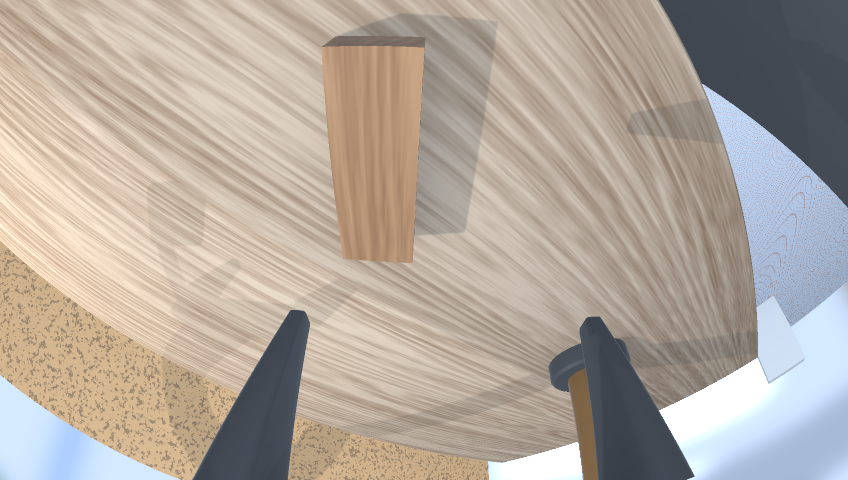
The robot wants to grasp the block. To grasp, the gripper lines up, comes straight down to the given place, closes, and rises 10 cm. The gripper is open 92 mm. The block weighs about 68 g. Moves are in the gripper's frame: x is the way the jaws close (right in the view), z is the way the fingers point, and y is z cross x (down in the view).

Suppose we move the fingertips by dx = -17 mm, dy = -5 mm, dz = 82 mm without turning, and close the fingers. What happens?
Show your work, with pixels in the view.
Open fingertips: (315, 169) and (503, 174)
Their height above the table: 18 mm
Way in: clear.
The fingers overlap it by 5 mm from their tips.
Width at the pads: 39 mm
Once gripped, the pads press on it head-on.
Weight: about 68 g
Center of mass: (376, 160), 1 mm horizontally from the middle of where it's gripped
The pads can hold that.
Answer: It's held firmly, and lifts cleanly.

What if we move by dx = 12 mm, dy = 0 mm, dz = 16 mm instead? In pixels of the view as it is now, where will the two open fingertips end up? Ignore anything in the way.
(351, 281) and (599, 286)

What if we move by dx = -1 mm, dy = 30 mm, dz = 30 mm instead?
(335, 301) and (541, 306)

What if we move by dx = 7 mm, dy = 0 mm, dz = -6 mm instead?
(324, 336) and (605, 338)

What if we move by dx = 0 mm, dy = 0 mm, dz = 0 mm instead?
(306, 317) and (581, 323)
